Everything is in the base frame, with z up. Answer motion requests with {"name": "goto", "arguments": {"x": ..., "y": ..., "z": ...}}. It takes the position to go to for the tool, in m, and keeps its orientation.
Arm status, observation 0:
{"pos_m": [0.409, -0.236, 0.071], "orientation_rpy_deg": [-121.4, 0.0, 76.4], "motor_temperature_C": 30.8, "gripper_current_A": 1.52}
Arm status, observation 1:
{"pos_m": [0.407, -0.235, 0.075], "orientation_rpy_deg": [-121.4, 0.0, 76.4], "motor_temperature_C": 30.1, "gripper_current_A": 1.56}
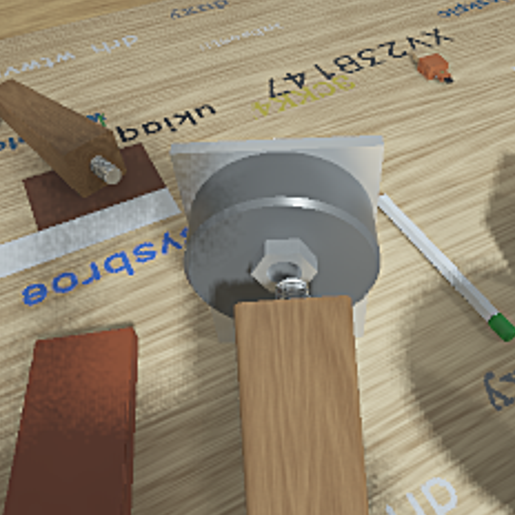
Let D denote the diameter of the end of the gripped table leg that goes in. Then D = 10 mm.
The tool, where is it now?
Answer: [0.407, -0.235, 0.075]
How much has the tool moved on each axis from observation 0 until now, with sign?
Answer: [-0.002, 0.001, 0.004]
